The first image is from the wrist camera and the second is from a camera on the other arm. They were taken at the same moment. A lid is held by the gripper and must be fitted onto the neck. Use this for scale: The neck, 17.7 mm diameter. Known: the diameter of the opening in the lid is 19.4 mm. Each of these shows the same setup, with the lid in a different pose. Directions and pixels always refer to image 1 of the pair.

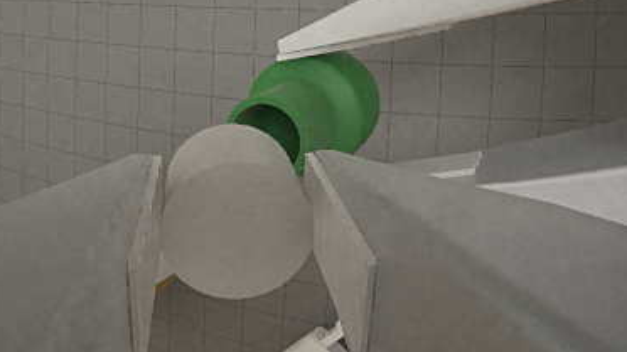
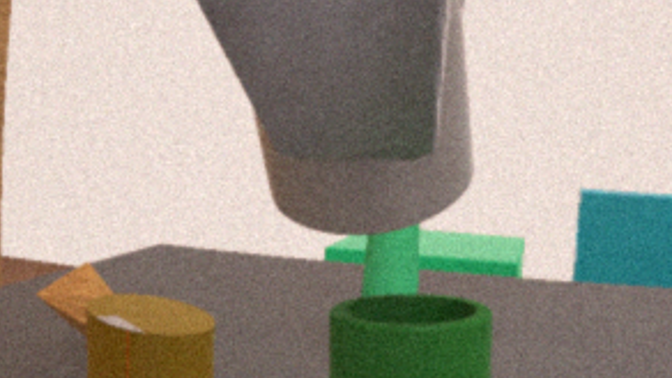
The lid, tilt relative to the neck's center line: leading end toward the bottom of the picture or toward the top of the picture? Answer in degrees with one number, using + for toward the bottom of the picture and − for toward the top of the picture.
-1
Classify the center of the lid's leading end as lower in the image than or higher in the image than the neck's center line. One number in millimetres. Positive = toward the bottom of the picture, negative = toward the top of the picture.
+4
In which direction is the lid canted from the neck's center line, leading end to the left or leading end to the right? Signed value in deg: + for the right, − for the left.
-29

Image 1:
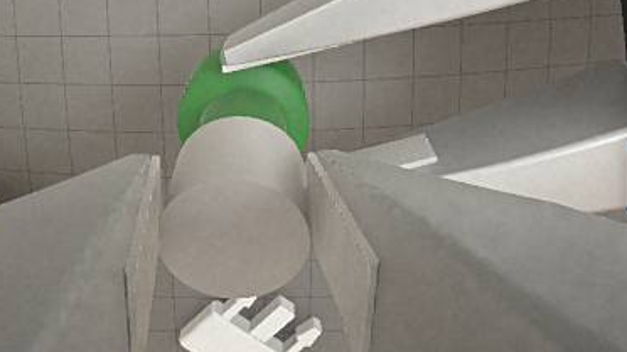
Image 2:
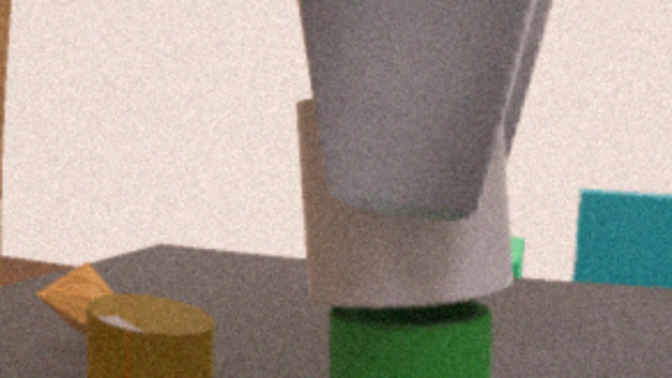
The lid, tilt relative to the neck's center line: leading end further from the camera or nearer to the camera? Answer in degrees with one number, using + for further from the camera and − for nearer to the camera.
-4
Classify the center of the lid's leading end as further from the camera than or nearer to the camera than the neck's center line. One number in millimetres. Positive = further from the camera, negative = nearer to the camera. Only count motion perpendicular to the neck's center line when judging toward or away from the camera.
0
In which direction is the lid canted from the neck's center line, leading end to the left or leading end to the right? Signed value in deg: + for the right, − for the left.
+1
